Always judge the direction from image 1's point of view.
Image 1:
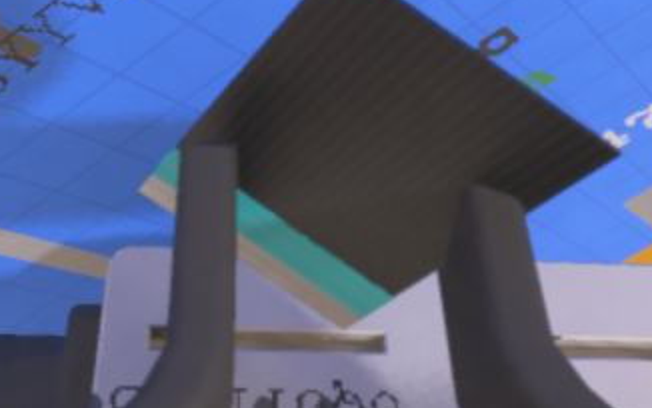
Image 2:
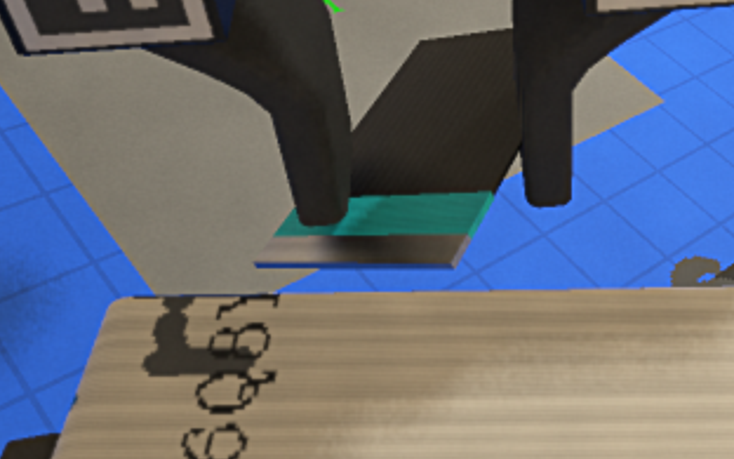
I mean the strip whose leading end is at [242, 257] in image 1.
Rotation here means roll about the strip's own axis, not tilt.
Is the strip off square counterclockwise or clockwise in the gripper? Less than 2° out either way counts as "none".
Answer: clockwise
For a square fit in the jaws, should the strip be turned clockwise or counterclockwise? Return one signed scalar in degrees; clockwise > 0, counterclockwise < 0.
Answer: -23
